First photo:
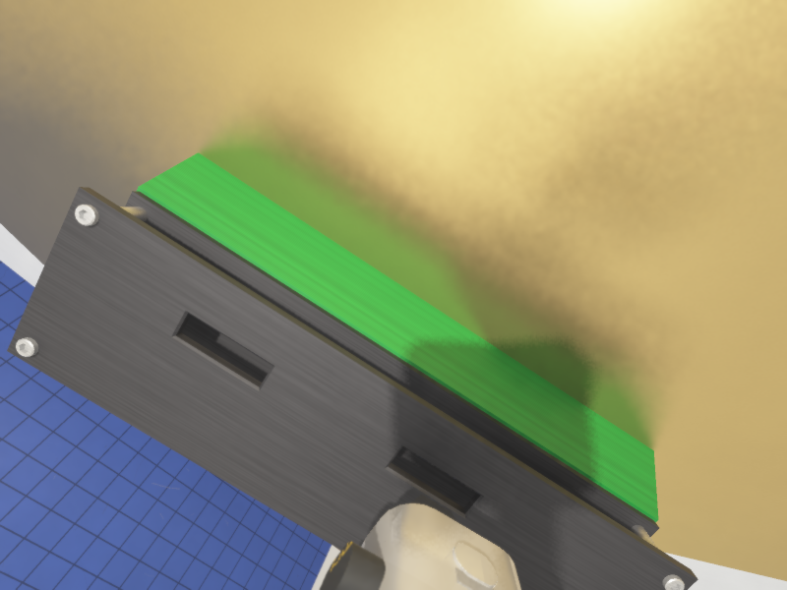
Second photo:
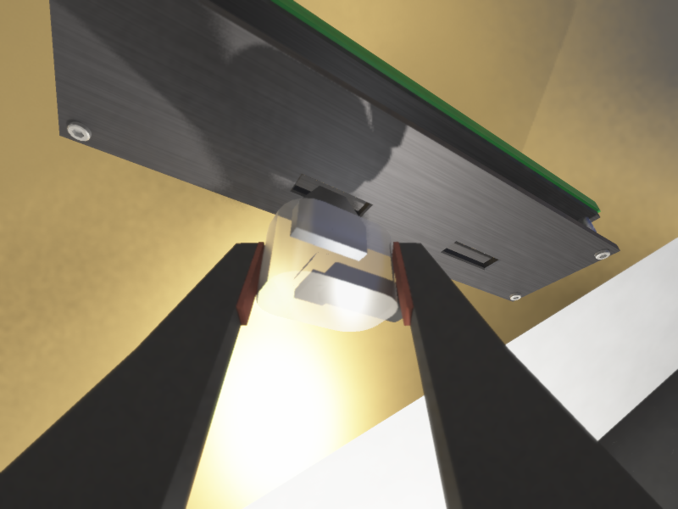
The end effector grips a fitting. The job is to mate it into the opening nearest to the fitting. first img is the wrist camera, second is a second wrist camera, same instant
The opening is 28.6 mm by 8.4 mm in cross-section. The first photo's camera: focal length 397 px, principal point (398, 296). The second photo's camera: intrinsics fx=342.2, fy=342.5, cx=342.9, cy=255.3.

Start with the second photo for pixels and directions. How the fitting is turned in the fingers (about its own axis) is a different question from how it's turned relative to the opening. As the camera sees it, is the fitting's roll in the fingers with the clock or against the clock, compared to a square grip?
with the clock
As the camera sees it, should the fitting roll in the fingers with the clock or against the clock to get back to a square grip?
against the clock
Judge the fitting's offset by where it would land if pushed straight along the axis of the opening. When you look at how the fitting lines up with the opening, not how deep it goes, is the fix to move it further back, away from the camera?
Yes
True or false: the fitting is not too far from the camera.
True
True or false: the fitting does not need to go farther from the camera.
False
